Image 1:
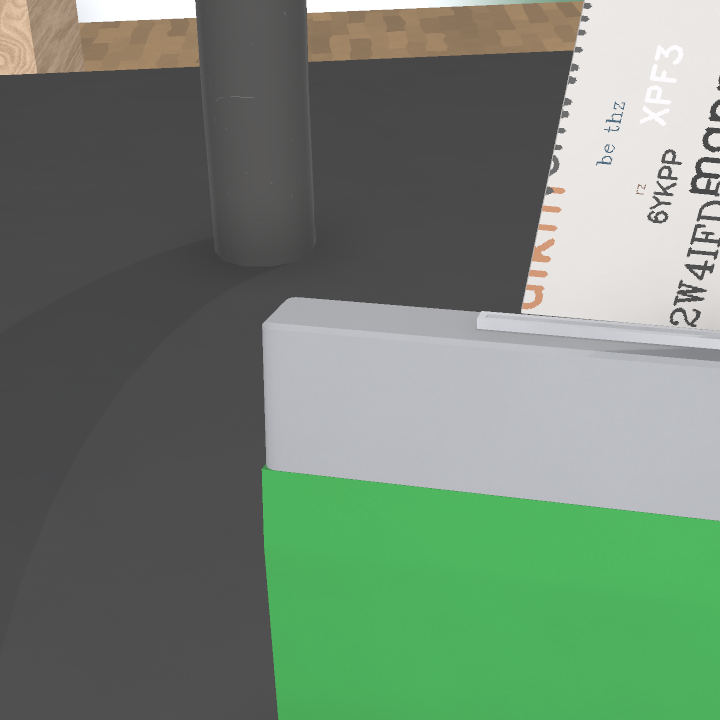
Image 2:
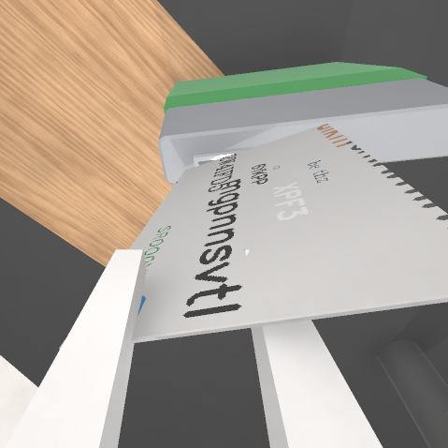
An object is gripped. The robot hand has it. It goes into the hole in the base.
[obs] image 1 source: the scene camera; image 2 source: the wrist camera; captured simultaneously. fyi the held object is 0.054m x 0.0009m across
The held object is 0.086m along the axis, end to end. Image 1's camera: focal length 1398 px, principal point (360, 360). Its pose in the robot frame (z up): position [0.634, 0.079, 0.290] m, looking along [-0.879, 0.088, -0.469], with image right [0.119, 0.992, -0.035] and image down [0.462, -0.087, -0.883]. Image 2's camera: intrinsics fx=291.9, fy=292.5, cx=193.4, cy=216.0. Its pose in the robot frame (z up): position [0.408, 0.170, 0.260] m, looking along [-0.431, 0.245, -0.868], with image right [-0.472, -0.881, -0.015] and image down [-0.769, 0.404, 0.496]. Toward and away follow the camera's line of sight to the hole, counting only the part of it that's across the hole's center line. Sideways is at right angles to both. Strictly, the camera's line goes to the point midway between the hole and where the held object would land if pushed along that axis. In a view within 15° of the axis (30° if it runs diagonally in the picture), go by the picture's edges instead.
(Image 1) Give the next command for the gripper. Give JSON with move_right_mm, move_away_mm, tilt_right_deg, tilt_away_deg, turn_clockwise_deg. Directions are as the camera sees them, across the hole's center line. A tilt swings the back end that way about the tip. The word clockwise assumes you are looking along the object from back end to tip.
{"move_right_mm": -7.3, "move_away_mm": 5.9, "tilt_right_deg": -9, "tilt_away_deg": 12, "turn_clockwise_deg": 16}

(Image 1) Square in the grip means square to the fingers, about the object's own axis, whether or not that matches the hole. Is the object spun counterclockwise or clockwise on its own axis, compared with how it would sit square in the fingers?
counterclockwise
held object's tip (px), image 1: (643, 323)
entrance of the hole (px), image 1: (609, 325)
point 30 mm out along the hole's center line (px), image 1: (617, 194)
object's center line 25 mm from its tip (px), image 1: (669, 223)
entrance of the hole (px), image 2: (269, 156)
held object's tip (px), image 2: (250, 149)
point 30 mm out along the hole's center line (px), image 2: (288, 199)
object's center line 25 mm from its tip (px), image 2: (249, 169)
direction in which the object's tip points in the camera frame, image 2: [0.19, -0.44, 0.88]
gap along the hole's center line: 3.0 mm
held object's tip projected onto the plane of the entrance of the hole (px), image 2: (249, 146)
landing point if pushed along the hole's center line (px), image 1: (642, 336)

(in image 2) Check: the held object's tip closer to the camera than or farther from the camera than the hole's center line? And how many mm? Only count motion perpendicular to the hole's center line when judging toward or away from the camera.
7.8 mm closer
